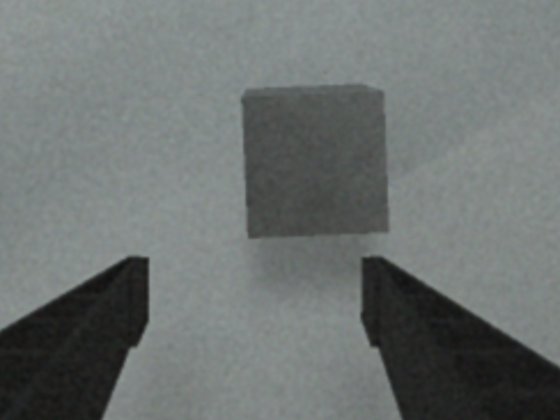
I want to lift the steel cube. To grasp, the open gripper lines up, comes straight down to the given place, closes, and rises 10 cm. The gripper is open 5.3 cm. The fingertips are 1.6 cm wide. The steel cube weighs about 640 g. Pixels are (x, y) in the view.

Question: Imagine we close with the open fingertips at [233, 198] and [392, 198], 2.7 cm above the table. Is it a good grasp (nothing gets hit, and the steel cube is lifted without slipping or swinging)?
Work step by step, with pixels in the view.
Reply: Way in: clear.
The fingers overlap it by 1.6 cm from their tips.
Width at the pads: 4.3 cm
Once gripped, the pads press on it head-on.
Weight: about 640 g
Center of mass: [310, 153], 1.7 cm horizontally from the middle of where it's gripped
The pads can hold that.
Answer: Yes
